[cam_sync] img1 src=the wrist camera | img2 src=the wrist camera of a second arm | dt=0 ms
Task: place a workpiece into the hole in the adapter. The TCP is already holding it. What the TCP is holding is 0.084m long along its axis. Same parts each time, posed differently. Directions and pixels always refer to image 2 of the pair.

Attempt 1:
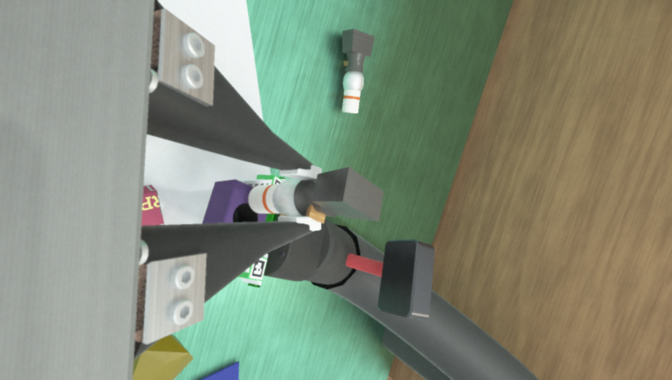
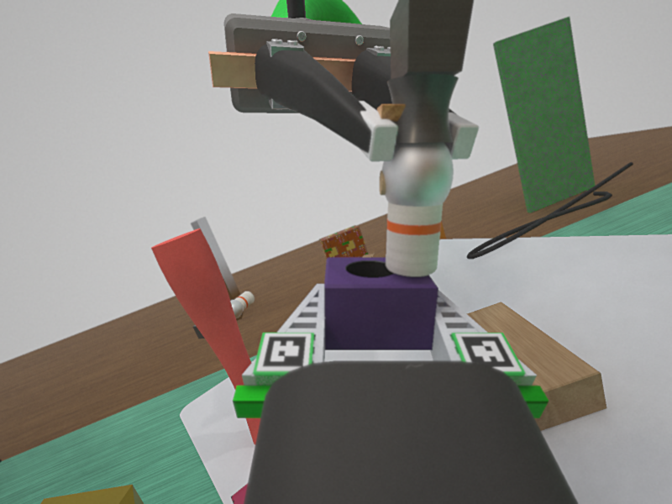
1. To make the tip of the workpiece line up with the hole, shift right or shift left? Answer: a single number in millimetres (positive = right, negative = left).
-15.1
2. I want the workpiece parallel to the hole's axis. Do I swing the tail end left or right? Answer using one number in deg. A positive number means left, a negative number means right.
-1
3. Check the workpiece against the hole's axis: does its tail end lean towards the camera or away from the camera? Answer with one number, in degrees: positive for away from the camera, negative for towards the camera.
0
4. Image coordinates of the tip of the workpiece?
(411, 267)
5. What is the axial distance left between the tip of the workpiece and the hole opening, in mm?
2.2 mm

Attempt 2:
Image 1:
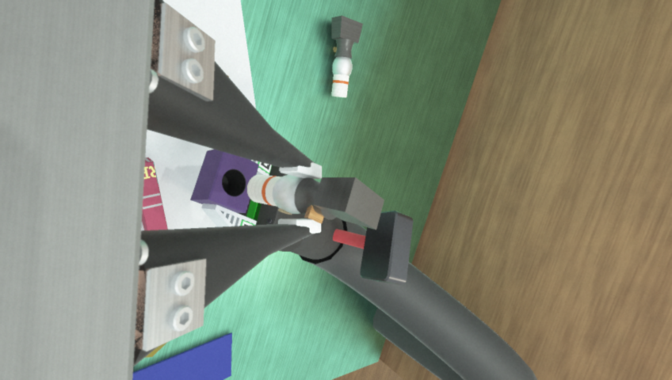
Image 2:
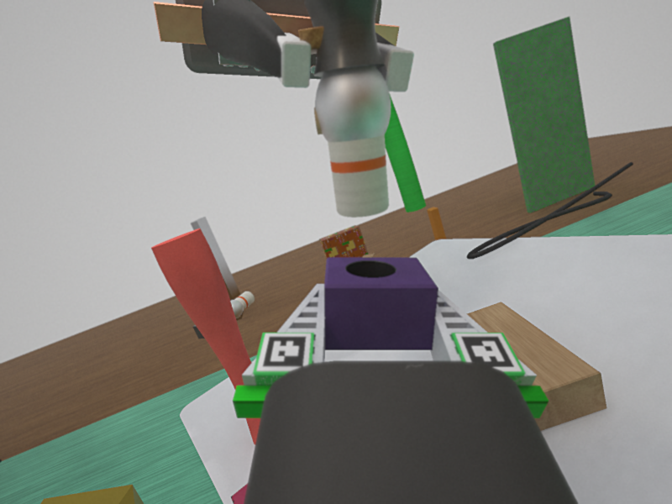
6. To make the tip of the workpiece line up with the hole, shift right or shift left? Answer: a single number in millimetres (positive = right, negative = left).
+3.4
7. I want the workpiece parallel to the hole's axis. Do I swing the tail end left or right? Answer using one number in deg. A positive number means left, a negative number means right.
-7
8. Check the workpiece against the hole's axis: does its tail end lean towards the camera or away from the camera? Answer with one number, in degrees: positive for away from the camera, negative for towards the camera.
-5
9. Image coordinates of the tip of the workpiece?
(362, 209)
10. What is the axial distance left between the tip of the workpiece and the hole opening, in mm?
23.7 mm

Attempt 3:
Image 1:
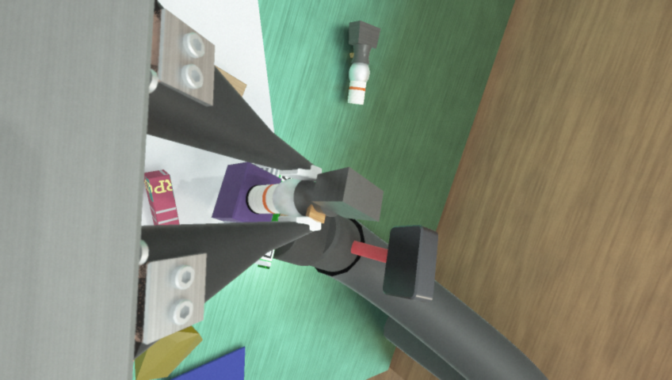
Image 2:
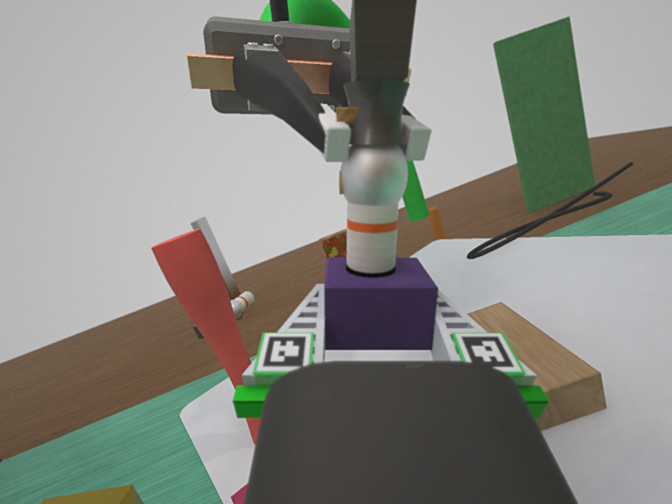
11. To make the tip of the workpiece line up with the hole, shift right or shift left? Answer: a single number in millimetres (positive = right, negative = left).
0.0
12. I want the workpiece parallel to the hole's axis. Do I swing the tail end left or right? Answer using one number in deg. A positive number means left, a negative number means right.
0
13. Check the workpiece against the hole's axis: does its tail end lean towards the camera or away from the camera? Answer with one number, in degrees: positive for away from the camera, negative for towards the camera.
0
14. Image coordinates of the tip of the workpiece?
(370, 264)
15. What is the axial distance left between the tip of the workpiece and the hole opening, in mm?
1.6 mm

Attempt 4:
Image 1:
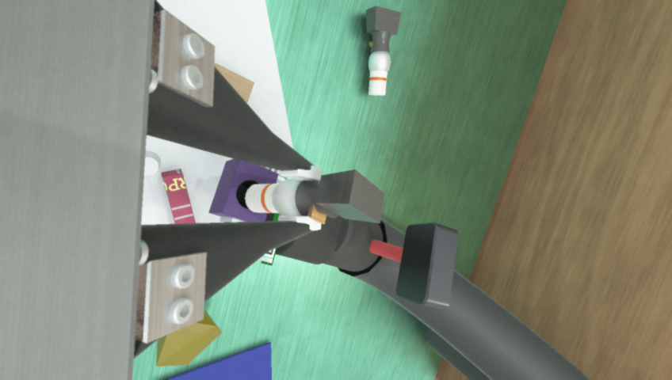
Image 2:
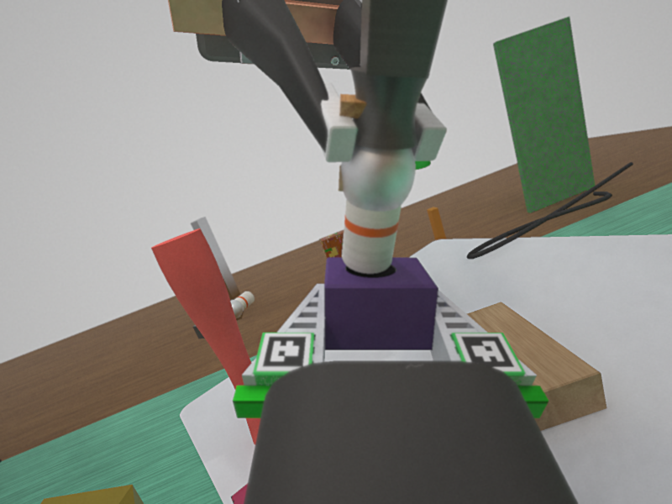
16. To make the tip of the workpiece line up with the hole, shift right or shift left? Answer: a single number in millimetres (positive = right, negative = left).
+1.6
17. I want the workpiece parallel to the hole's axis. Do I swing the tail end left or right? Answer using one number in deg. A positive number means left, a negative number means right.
+5
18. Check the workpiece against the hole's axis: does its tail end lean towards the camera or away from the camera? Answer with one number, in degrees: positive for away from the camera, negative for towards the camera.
-15
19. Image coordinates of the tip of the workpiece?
(366, 259)
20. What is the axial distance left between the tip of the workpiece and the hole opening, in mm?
4.6 mm
